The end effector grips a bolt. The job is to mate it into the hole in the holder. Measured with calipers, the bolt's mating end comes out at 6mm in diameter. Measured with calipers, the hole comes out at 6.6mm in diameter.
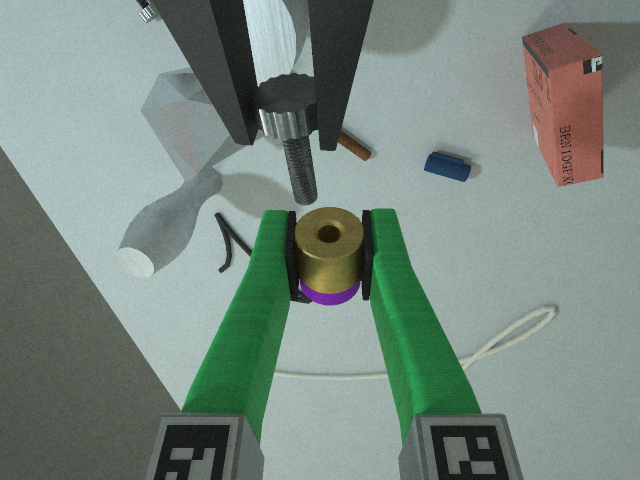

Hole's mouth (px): (329, 231)
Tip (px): (306, 197)
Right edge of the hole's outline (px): (340, 230)
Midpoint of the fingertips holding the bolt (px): (290, 134)
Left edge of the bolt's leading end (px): (294, 198)
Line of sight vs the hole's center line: 41°
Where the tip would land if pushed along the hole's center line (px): (309, 239)
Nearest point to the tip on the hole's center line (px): (328, 189)
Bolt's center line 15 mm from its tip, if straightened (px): (302, 148)
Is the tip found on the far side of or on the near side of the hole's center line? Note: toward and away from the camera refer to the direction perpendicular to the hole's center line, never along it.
Near side
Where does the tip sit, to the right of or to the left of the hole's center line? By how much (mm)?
5.6 mm left
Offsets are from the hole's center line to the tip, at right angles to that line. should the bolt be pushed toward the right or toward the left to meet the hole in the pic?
toward the right
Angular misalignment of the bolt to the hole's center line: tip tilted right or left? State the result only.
Right
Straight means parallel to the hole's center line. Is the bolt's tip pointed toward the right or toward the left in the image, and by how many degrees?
Toward the right, 4°
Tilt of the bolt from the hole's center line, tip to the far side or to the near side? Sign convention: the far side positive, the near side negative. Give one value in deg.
0
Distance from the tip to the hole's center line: 6.2 mm
